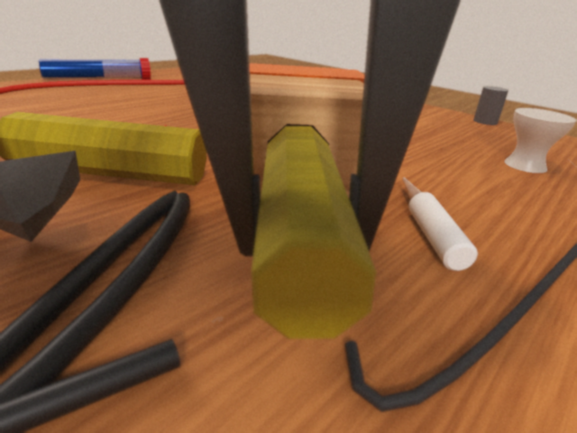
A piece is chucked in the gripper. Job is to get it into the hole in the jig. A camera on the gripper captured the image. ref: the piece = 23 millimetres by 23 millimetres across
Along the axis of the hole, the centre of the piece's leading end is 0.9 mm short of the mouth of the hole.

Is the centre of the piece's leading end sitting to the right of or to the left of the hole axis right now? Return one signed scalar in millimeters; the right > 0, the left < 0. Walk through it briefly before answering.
Tip at [297, 155], hole at [297, 154]
Gap along the axis ≈ 0.9 mm
Pushed straight in, it lands at [297, 154]
Its miss has a component of 0.1 px to the left
Scale that way ≈ 2.57 px/mm
Offset = 0.1 / 2.57 = 0.0 mm
So: 0.0
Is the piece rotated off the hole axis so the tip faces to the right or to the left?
right
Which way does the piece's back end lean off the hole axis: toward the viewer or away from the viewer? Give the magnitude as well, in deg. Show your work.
Tip at [297, 155]
50 mm back along its center line: [303, 210]
If it were straight, that would be at [311, 219]
The difference has a component of 9.8 px toward the viewer
At about 3.17 px/mm, that's 9.8 / 3.17 = 3.1 mm
Its back end leans asin(3.1 / 50) = 4° that way, so its tip points away from the viewer
So: toward, 4°
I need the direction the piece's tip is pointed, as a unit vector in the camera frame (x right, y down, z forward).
[-0.01, -0.44, 0.90]
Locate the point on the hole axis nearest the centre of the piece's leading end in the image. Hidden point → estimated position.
[297, 155]
